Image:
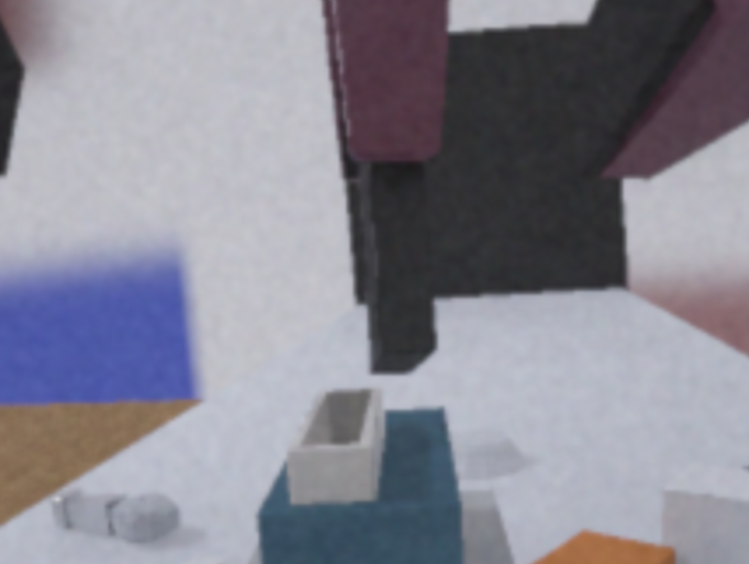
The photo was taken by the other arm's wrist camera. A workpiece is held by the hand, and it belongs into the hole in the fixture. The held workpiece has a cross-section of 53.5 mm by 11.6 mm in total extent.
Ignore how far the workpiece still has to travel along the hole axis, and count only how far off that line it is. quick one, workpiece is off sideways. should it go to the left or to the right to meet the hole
to the left

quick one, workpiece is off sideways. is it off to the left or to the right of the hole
to the right

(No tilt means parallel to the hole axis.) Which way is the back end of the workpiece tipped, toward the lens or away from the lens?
Away from the lens

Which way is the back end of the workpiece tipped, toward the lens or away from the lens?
Away from the lens
